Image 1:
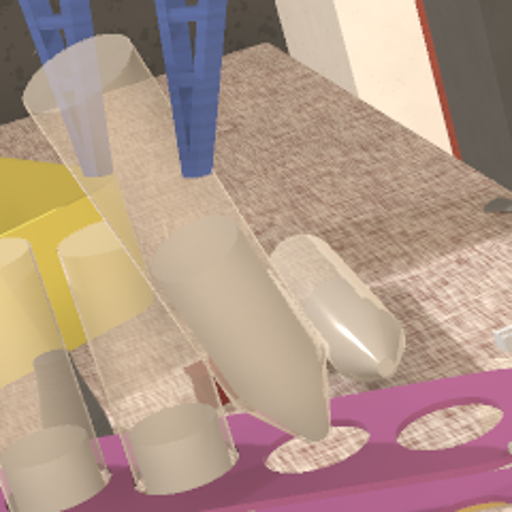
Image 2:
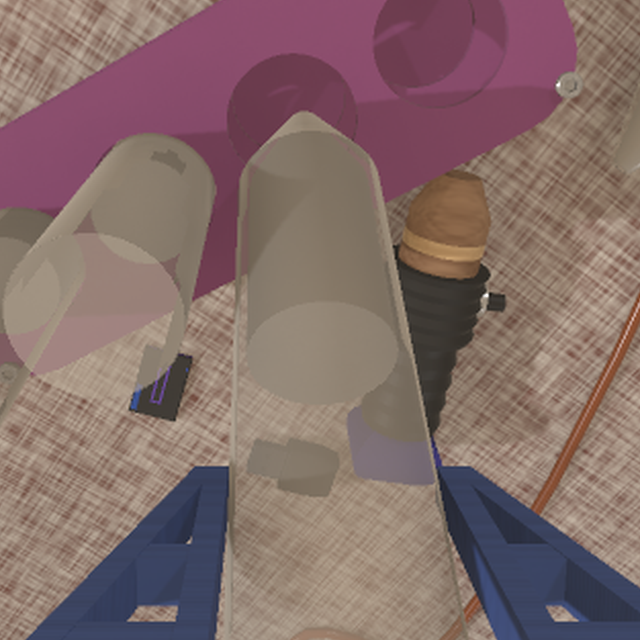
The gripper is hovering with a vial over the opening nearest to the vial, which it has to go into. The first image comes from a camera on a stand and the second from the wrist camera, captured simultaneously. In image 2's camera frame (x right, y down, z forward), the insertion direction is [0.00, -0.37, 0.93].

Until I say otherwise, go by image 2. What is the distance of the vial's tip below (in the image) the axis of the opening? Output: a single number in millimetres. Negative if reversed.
0
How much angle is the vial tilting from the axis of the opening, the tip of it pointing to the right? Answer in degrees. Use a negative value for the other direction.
0
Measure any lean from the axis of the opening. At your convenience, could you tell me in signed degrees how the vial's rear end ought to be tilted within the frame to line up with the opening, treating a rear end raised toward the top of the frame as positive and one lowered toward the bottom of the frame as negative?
+20°
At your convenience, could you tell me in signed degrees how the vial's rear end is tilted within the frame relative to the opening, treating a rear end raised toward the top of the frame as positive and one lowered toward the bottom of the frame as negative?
-20°
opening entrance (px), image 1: (316, 445)
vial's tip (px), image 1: (319, 435)
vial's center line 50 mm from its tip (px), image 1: (234, 307)
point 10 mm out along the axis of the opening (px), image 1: (306, 413)
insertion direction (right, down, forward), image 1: [0.21, 0.89, 0.40]
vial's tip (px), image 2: (304, 125)
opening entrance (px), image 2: (292, 120)
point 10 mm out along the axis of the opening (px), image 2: (293, 129)
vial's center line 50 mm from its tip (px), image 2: (315, 269)
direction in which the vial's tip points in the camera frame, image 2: [-0.01, -0.66, 0.75]
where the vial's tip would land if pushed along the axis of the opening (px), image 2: (303, 122)
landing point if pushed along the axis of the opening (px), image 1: (322, 446)
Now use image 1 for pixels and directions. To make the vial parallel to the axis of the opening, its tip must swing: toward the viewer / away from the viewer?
toward
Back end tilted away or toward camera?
toward
